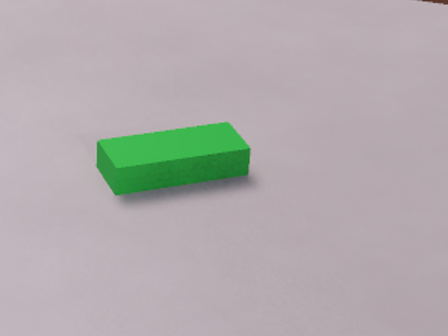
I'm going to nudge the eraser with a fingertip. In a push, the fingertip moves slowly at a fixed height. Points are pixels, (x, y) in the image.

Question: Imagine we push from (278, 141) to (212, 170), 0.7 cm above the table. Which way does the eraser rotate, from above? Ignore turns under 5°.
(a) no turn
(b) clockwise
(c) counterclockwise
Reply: b
